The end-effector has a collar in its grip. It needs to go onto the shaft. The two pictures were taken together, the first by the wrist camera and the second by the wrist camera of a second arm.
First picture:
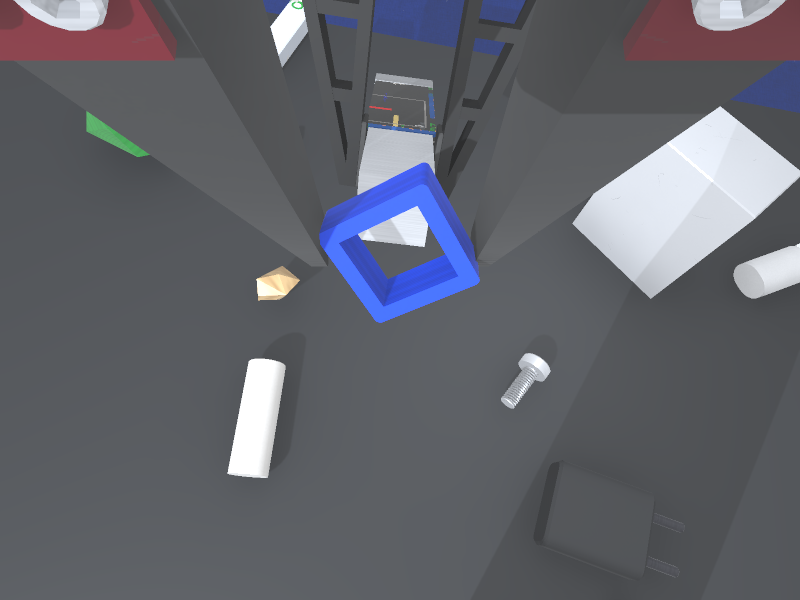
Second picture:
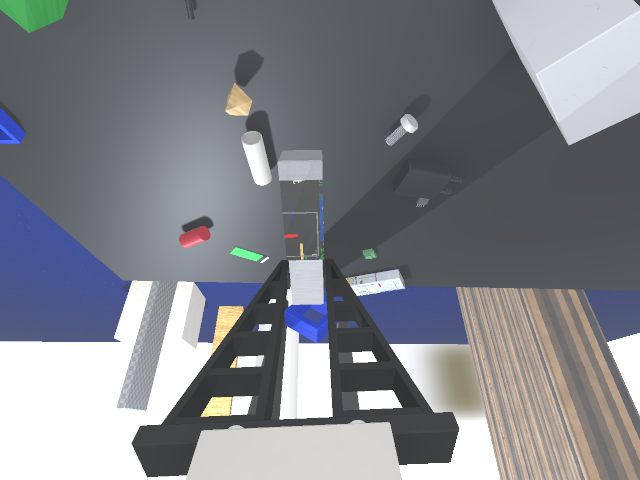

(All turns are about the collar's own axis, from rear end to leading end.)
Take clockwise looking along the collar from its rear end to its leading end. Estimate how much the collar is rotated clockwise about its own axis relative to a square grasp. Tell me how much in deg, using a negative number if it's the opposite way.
-29.3
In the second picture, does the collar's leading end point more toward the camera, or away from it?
toward
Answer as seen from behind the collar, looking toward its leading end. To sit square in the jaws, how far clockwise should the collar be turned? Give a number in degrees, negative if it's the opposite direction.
+29.3
